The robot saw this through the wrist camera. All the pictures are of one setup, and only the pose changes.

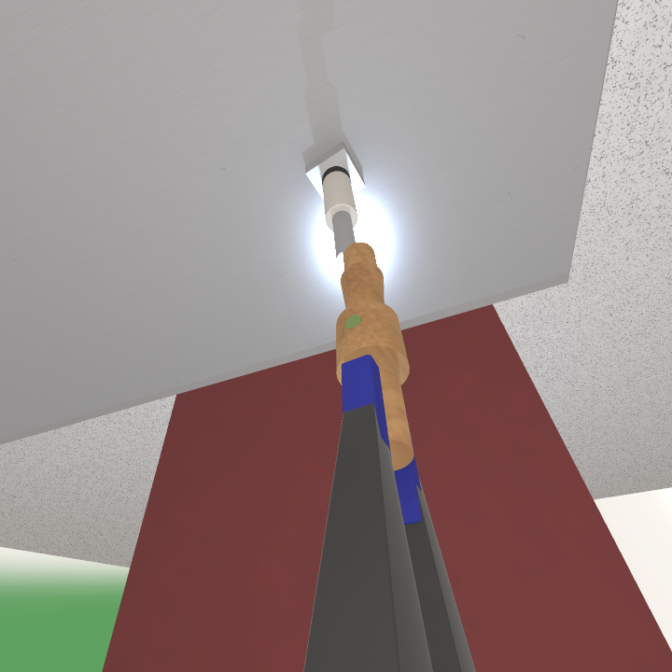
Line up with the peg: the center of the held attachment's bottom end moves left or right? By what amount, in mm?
left, 6.4 mm
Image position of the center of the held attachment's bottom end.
x=359, y=256

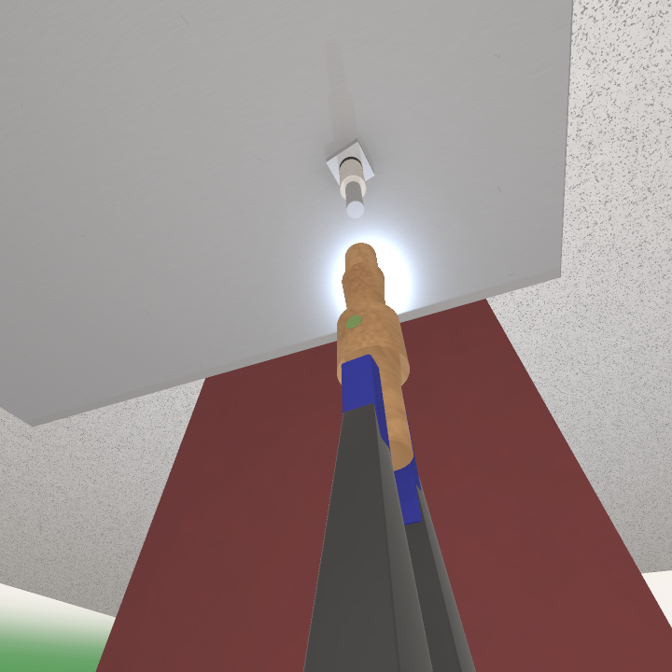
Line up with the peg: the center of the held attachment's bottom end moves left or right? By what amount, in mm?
right, 0.1 mm
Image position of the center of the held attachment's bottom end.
x=360, y=257

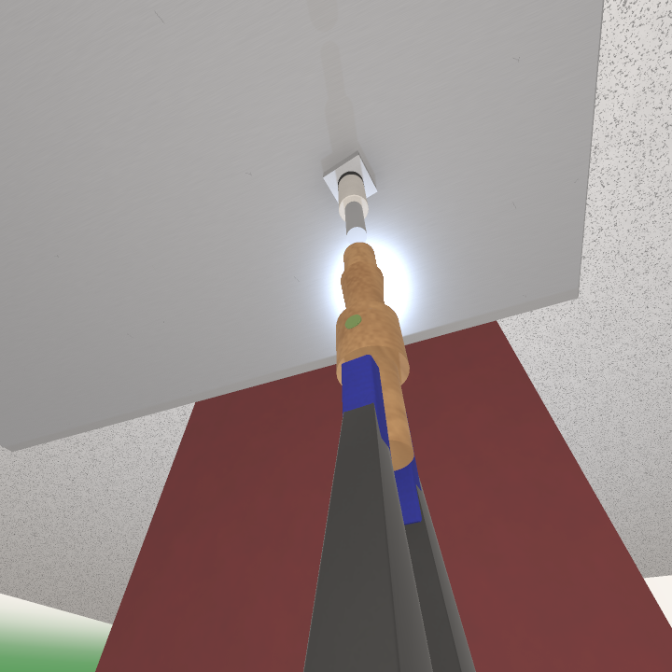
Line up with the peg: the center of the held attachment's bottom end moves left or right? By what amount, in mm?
0.0 mm
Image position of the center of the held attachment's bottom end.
x=359, y=256

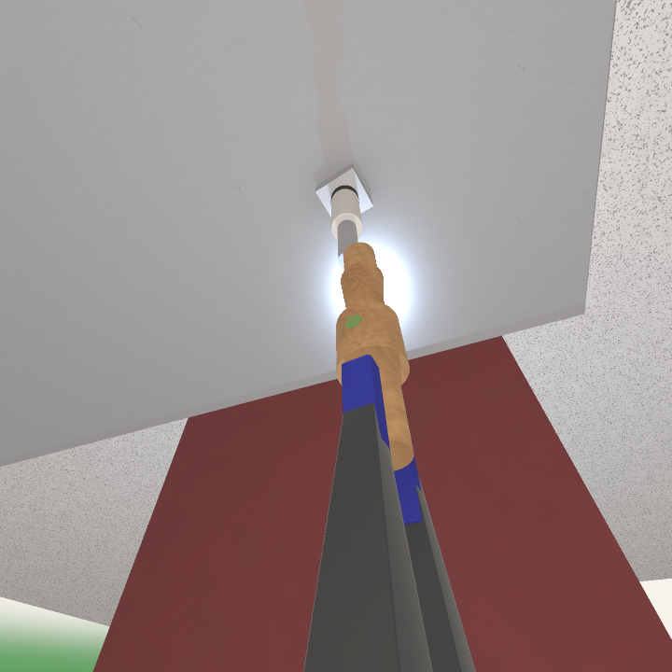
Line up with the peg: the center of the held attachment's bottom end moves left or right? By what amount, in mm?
left, 5.4 mm
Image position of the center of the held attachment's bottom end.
x=359, y=256

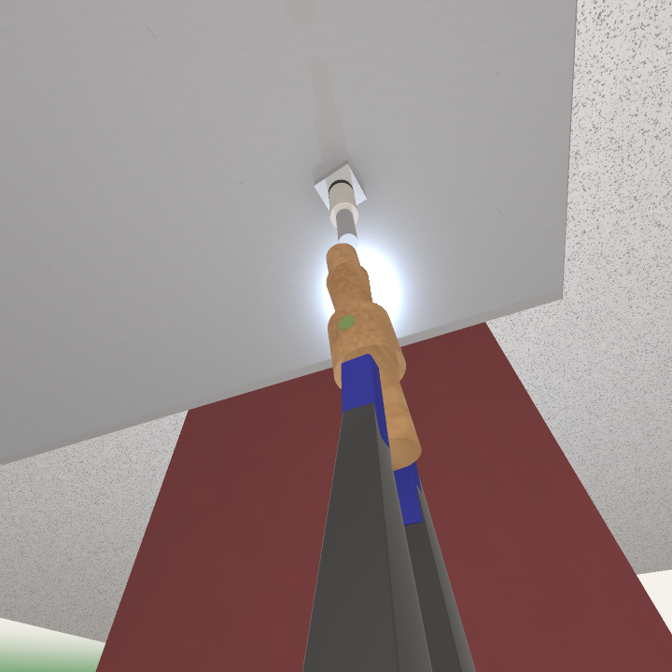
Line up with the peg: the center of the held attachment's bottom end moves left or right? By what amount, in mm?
right, 4.7 mm
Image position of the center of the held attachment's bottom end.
x=341, y=257

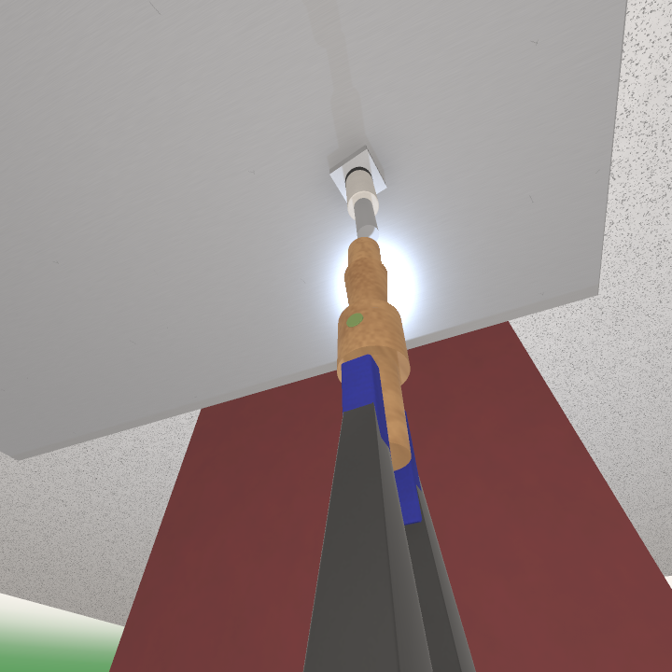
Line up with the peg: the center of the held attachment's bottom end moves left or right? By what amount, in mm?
right, 3.6 mm
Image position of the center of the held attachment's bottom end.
x=363, y=251

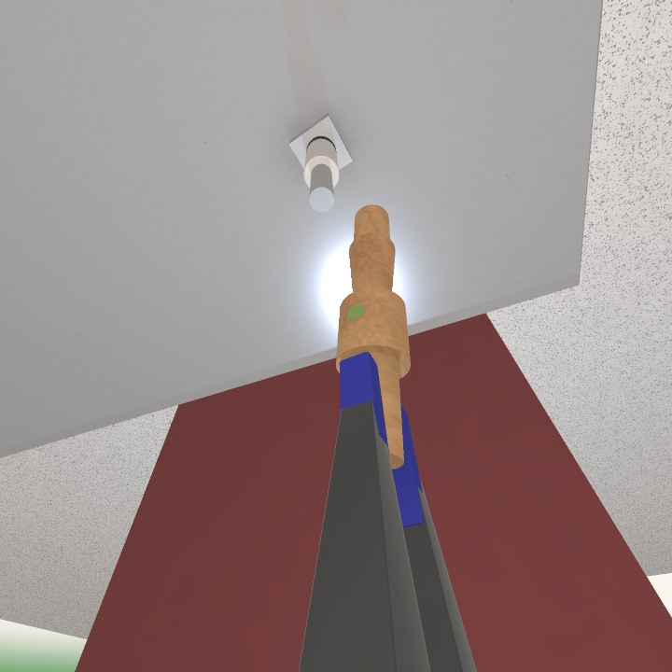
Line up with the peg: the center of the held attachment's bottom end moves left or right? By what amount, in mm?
left, 21.9 mm
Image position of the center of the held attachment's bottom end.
x=371, y=219

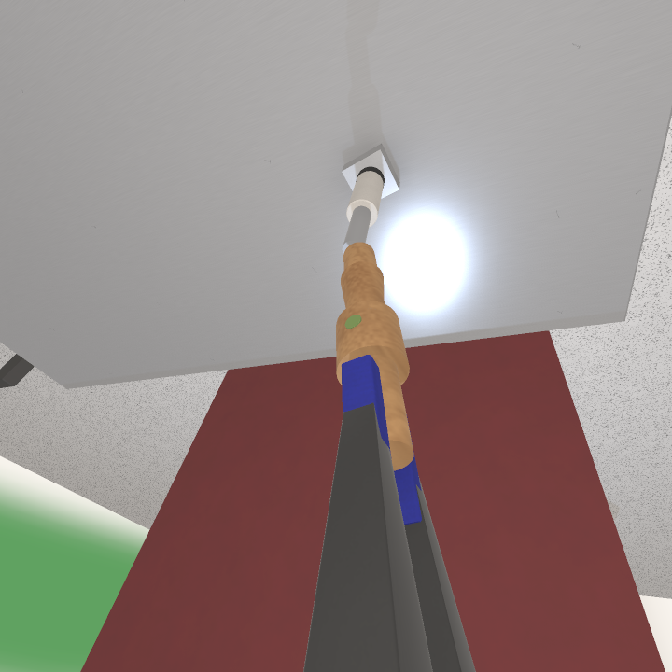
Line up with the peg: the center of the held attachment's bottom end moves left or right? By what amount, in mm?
left, 4.0 mm
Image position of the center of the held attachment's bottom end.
x=359, y=256
